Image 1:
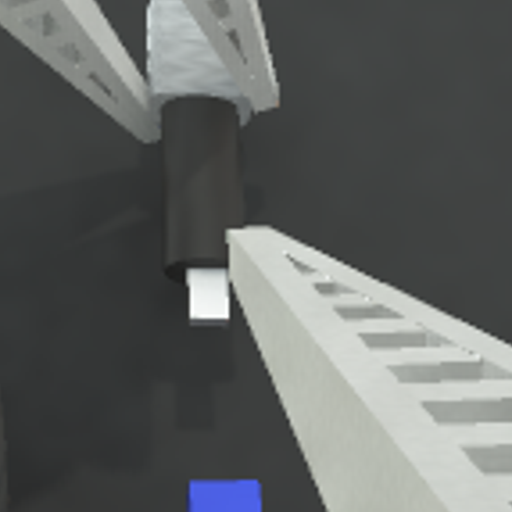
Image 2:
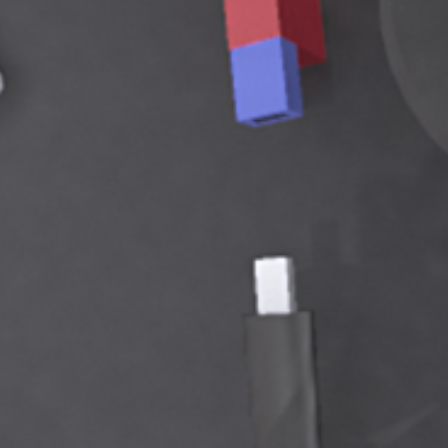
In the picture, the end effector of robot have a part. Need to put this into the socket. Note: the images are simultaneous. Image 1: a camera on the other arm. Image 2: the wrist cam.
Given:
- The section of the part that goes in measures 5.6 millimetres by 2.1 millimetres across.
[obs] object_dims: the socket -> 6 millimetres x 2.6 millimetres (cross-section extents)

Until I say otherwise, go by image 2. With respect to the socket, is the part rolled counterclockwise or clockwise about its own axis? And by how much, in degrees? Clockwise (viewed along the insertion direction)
Hard to tell from this view: probably between 11° clockwise and 22° counterclockwise. I'd look again from closer, or from another side.

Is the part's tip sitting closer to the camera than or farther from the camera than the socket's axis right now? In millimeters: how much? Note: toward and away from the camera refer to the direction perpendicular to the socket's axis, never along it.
closer, 4 mm

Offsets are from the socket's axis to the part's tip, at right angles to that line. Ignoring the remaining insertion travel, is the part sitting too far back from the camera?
No.

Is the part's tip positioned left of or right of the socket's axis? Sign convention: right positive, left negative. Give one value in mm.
-2

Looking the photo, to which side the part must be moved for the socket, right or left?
Right

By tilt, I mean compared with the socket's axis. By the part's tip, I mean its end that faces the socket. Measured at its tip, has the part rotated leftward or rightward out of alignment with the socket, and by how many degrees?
Rightward, 2°

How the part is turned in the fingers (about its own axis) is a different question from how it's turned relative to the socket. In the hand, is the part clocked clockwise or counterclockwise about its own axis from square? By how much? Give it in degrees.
Hard to tell from this view: probably between 8° counterclockwise and 41° counterclockwise. I'd look again from closer, or from another side.
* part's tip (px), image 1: (208,322)
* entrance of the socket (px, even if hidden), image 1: (221,490)
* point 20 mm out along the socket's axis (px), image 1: (209,361)
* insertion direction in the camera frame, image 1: [0.02, 0.81, -0.59]
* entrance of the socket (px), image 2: (270,118)
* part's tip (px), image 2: (273,259)
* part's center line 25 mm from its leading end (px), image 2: (284,413)
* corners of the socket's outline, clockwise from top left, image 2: (250,120), (282,113), (290,115), (258,123)
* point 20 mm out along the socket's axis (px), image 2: (282,234)
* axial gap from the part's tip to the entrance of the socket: 24 mm
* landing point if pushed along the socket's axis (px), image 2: (258,113)
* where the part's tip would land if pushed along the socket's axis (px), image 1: (223,477)

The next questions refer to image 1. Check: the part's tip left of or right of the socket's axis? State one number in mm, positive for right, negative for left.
0

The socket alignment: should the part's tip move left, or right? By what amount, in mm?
0 mm
